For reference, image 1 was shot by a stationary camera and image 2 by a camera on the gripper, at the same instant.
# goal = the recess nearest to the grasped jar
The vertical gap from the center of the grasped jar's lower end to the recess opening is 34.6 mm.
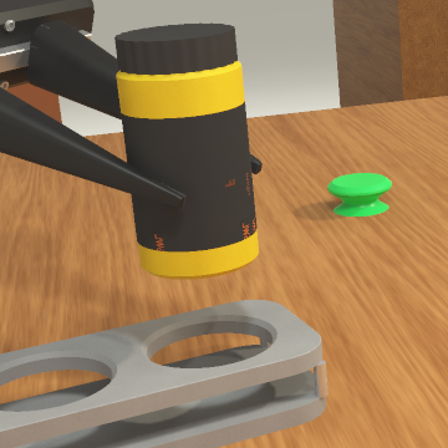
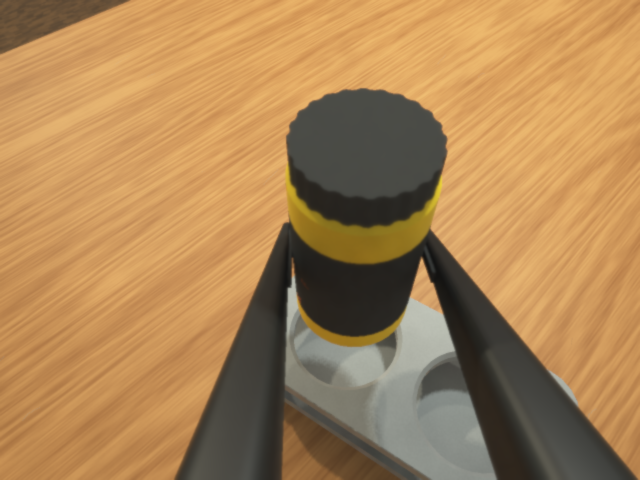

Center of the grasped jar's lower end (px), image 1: [200, 261]
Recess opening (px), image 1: [209, 340]
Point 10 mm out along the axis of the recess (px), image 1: [206, 317]
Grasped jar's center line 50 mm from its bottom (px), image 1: [186, 138]
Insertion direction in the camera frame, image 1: [0.06, 0.95, 0.32]
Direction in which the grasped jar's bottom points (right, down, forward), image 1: [0.06, 0.95, 0.31]
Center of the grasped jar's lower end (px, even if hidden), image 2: [351, 297]
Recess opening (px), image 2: [345, 334]
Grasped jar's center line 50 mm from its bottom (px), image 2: [358, 227]
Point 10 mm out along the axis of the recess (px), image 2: [346, 324]
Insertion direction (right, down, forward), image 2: [0.00, 0.59, 0.81]
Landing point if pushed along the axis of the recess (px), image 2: [348, 332]
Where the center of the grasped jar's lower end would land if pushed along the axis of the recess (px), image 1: [209, 341]

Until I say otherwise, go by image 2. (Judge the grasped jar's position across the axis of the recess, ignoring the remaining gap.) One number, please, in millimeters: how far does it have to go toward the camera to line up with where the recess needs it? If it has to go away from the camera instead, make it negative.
+1.0 mm

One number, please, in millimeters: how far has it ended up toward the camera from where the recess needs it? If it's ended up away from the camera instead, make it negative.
-1.0 mm
